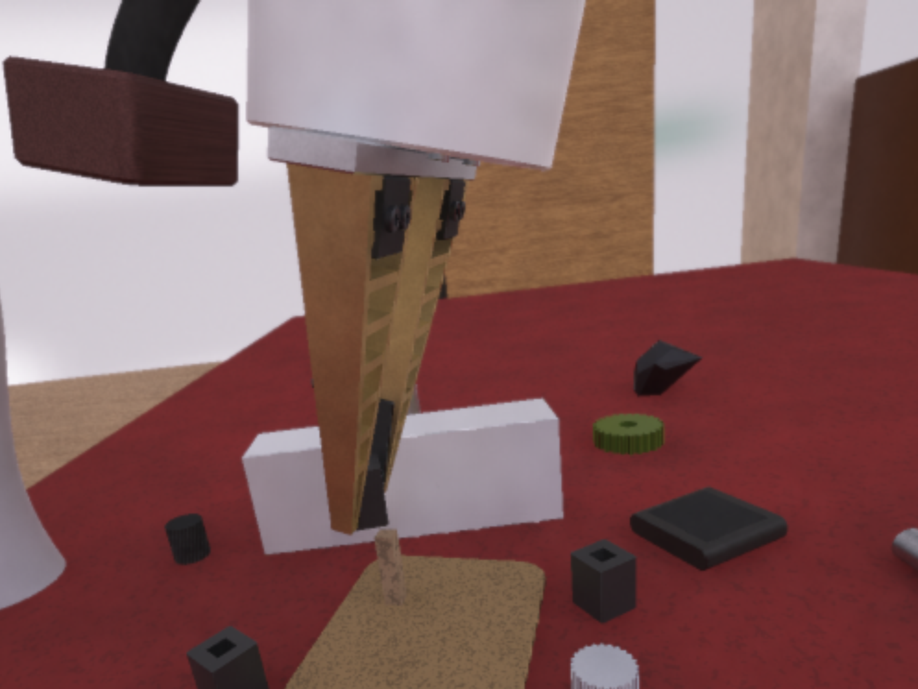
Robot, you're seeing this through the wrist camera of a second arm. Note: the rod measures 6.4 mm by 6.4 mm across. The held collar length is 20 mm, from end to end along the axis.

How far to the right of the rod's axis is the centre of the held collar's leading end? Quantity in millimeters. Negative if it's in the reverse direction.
-6.5
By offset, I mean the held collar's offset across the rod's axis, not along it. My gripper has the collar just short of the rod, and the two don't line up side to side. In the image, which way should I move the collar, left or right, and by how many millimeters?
Right, 6.5 mm
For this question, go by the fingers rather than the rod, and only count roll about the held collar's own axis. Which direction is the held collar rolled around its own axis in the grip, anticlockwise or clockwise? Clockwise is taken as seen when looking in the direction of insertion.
Anticlockwise
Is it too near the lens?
Yes
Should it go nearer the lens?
No
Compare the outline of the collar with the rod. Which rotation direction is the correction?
Clockwise
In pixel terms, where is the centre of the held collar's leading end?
(363, 519)
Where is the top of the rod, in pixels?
(385, 533)
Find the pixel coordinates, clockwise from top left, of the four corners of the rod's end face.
(380, 528), (396, 529), (391, 538), (374, 537)
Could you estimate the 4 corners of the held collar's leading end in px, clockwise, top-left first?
(340, 514), (384, 506), (389, 525), (341, 534)
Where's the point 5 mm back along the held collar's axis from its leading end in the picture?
(361, 506)
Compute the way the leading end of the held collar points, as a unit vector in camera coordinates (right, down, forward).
[0.11, 0.94, 0.32]
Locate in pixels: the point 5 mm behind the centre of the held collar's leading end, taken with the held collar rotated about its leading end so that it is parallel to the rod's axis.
(361, 506)
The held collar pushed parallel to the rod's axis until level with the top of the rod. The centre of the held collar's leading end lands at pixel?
(368, 548)
